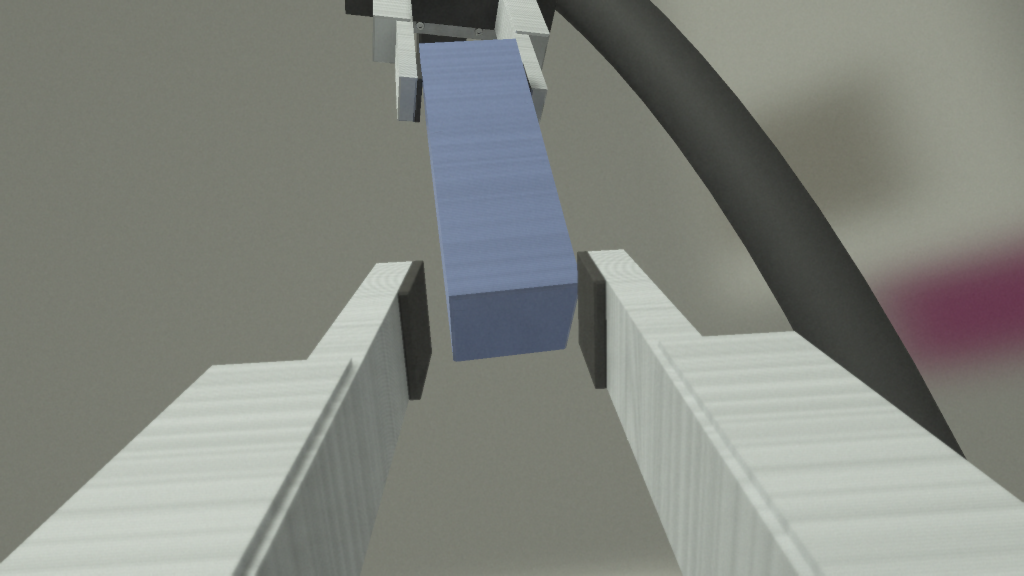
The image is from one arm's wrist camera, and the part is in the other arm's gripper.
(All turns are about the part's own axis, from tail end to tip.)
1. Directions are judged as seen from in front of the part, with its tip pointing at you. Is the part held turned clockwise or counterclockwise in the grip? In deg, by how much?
8.5° counterclockwise
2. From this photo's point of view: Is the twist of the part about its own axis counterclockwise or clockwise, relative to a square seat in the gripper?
Counterclockwise
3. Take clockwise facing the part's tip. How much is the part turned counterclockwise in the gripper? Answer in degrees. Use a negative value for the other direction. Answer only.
8.5
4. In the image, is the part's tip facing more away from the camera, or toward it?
Toward
